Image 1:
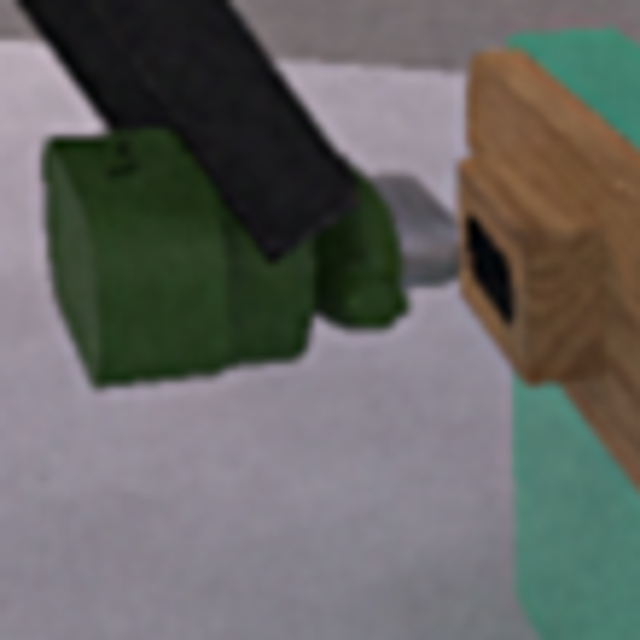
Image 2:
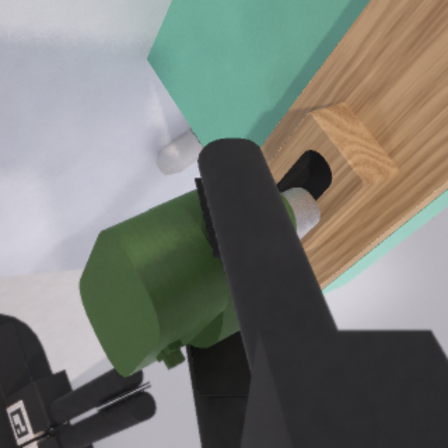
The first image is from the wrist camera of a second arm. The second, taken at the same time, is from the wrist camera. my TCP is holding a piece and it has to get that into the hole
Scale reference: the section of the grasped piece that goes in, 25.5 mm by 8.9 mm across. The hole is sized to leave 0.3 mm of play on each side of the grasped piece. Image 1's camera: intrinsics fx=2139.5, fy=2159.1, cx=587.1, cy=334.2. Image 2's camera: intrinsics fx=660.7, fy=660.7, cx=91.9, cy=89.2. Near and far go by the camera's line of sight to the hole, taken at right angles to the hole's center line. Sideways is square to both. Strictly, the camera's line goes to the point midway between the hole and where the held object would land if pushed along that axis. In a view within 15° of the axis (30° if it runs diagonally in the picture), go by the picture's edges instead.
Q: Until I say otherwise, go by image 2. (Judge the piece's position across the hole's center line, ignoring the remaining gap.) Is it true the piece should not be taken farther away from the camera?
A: No
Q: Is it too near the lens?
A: Yes
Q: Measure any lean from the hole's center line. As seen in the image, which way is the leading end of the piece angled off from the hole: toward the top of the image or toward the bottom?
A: top
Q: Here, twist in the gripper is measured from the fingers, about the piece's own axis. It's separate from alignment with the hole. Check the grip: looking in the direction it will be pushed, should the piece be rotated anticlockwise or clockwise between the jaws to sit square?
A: It should be rotated anticlockwise between the jaws.
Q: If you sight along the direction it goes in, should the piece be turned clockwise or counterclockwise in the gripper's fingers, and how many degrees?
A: Counterclockwise, 29 degrees
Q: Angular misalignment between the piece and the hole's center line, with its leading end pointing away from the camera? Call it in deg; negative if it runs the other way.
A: -4
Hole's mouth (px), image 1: (489, 268)
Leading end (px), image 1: (432, 227)
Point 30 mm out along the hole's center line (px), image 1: (256, 290)
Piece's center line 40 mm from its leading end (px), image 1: (115, 255)
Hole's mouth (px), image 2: (298, 189)
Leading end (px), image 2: (290, 221)
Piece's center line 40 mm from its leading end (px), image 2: (137, 296)
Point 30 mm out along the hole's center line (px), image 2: (193, 230)
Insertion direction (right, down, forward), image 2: [0.87, -0.22, 0.43]
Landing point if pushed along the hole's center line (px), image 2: (314, 211)
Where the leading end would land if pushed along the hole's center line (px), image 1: (487, 221)
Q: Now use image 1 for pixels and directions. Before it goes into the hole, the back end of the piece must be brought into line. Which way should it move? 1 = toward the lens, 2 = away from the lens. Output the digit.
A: 2
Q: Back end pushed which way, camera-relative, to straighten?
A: Away from the camera.
